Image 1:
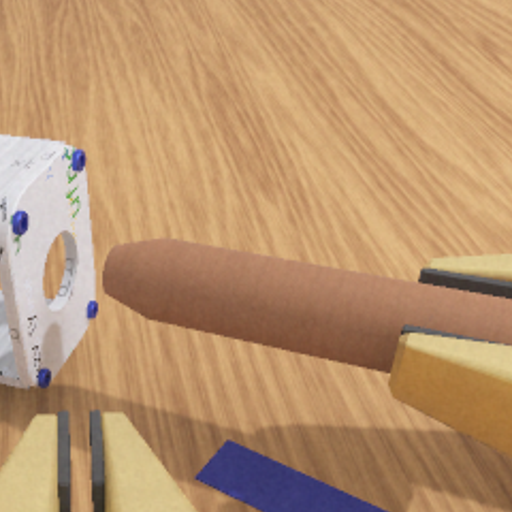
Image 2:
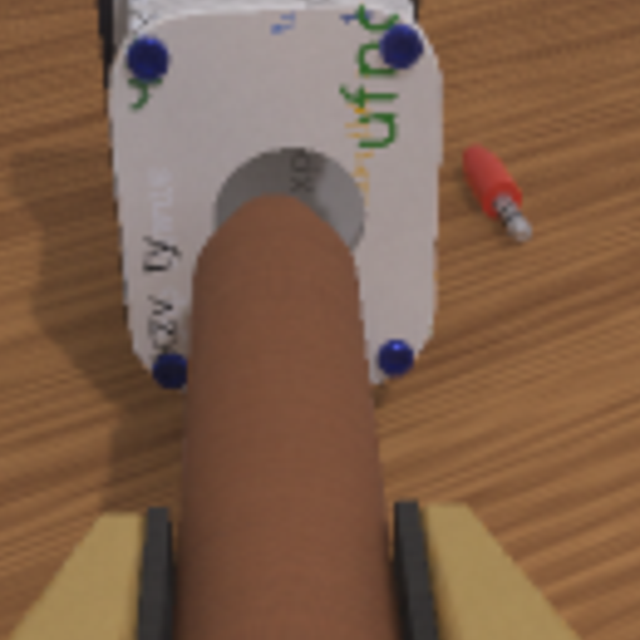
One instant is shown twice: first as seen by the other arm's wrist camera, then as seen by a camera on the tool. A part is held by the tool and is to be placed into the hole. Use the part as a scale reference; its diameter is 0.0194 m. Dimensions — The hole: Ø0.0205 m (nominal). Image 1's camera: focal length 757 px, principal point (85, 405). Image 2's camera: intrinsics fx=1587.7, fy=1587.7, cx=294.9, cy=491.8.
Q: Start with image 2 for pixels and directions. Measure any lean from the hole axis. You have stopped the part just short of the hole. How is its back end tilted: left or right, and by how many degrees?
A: Left, 2.9°
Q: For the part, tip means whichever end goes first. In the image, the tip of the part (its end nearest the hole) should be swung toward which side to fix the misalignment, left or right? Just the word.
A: left
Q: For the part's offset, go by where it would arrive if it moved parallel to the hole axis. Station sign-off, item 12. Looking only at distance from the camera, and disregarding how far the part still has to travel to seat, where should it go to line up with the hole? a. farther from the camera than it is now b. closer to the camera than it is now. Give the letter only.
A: a
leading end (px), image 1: (113, 270)
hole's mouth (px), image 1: (61, 271)
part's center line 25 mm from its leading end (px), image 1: (212, 290)
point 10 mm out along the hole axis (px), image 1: (97, 277)
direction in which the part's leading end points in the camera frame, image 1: [-0.89, -0.25, 0.38]
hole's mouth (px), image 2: (289, 220)
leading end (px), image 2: (274, 239)
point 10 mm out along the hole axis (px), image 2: (295, 254)
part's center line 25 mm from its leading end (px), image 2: (277, 341)
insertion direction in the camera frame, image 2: [-0.08, -0.57, 0.82]
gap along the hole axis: 15.9 mm
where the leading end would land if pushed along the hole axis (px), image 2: (266, 185)
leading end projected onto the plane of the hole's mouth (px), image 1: (53, 260)
